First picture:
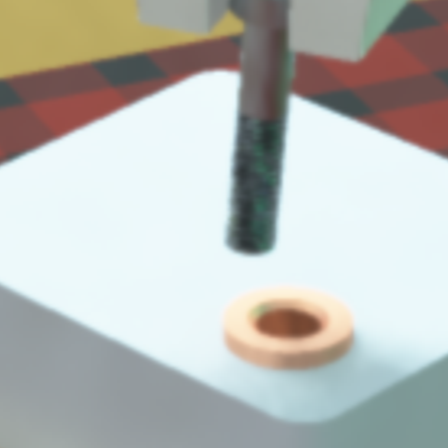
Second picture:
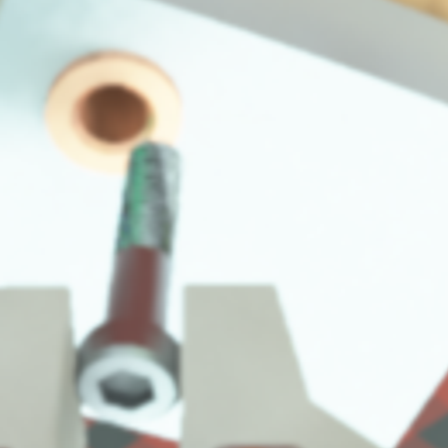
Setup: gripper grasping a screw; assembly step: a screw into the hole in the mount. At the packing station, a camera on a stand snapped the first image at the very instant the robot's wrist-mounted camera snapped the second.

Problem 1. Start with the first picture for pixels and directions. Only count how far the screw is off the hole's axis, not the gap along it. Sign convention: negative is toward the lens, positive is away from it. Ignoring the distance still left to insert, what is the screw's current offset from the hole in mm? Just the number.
1.4
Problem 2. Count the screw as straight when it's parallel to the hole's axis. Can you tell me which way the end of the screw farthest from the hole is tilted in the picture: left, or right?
Right
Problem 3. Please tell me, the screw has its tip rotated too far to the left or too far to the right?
Too far to the left.
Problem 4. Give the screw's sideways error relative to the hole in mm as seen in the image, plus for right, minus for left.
-4.4 mm
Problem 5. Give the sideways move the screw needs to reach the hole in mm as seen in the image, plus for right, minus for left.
+4.4 mm
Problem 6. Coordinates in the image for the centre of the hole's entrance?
(288, 318)
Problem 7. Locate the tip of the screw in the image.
(249, 245)
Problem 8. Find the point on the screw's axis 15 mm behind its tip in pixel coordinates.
(261, 122)
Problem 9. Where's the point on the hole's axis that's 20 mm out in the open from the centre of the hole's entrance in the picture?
(292, 157)
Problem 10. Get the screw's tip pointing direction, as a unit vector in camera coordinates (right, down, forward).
[-0.08, 0.91, 0.40]
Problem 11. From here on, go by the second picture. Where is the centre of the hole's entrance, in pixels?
(113, 119)
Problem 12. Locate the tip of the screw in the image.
(155, 160)
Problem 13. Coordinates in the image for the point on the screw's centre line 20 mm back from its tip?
(138, 292)
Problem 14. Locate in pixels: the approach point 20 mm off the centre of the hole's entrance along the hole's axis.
(104, 231)
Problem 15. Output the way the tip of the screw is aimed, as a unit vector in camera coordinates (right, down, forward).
[0.05, -0.75, 0.66]
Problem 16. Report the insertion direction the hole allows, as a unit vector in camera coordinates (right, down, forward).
[-0.01, -0.72, 0.70]
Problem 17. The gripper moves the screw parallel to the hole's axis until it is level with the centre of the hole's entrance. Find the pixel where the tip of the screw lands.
(157, 117)
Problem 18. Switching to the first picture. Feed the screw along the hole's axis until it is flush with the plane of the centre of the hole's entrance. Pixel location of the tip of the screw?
(248, 311)
